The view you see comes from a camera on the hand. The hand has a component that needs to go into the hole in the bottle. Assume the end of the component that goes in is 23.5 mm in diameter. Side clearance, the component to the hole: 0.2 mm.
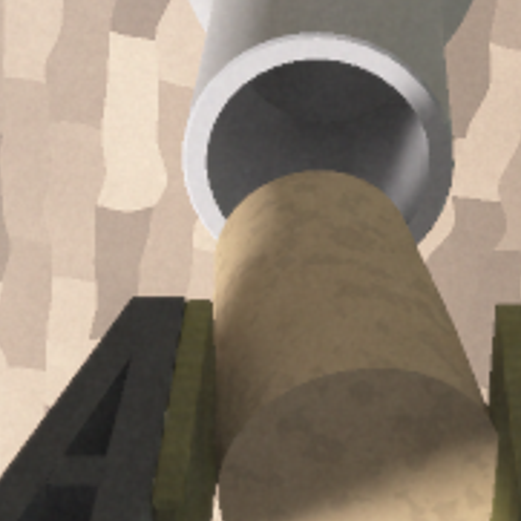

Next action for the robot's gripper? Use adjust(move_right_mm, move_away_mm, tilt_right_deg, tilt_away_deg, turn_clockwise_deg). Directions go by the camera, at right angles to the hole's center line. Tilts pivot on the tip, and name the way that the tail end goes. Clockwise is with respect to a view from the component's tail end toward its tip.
adjust(-0.1, -5.9, -8, -1, 0)
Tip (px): (313, 261)
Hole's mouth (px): (317, 167)
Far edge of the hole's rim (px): (312, 265)
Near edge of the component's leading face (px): (318, 170)
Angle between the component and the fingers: 8°
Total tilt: 8°
